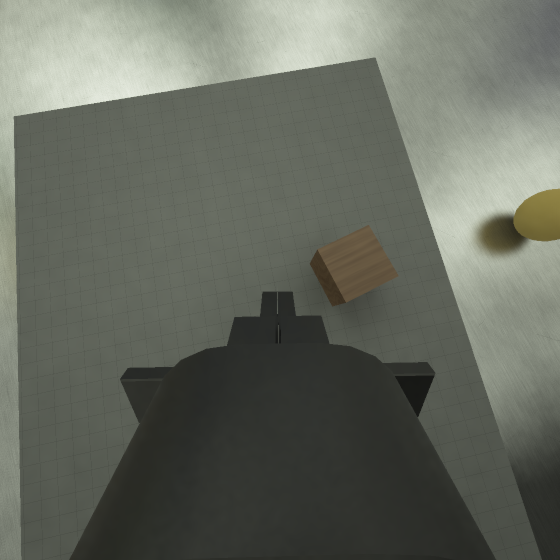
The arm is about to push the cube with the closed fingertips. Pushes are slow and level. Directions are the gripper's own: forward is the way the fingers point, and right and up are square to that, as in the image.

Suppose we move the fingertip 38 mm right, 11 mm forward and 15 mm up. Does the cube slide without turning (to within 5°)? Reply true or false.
true

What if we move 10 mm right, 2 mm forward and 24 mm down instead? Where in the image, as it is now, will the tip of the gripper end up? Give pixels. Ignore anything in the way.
[292, 332]

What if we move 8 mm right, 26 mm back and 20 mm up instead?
[293, 296]
